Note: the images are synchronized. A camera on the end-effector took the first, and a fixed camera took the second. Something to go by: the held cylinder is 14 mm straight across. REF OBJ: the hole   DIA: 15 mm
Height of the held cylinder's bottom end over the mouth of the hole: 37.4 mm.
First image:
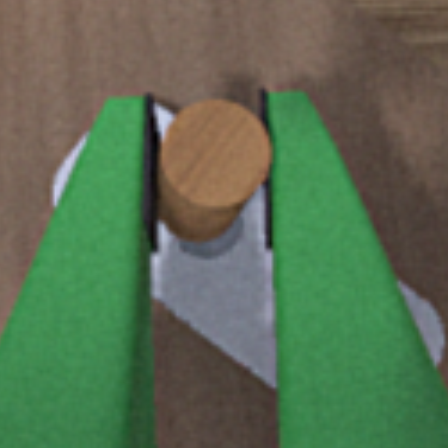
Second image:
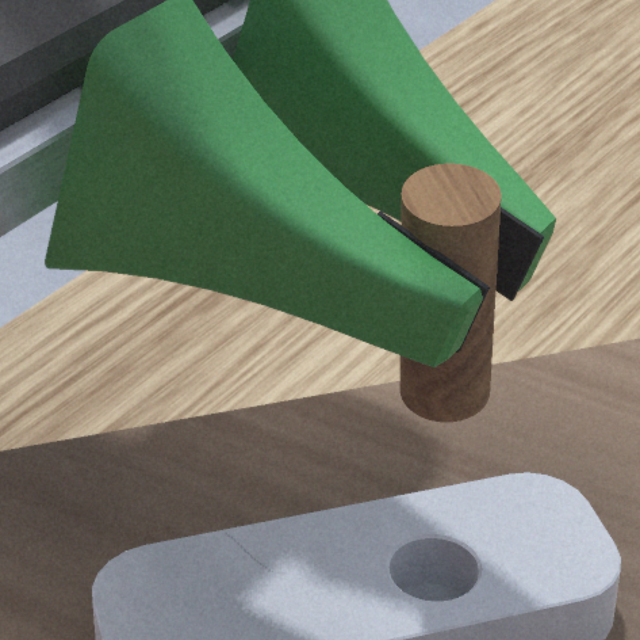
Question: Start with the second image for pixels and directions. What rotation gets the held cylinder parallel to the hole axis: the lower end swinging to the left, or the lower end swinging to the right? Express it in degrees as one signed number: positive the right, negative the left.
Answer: -1
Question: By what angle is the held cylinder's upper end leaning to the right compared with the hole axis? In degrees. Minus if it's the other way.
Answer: -1
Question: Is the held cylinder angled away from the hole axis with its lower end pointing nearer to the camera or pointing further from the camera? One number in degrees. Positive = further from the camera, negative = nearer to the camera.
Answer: 8
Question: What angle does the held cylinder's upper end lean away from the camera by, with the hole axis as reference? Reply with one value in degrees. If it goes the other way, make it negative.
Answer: -8
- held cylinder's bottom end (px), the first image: [197, 201]
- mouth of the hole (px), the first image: [207, 222]
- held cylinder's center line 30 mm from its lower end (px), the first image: [210, 166]
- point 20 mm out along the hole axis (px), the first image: [201, 213]
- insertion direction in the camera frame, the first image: [0.01, 0.22, 0.98]
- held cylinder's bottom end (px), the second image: [444, 389]
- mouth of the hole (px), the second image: [434, 566]
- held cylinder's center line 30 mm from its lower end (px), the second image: [449, 241]
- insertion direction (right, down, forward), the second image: [-0.02, 0.85, 0.53]
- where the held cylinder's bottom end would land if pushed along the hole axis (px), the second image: [433, 568]
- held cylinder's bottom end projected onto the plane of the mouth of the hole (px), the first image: [209, 221]
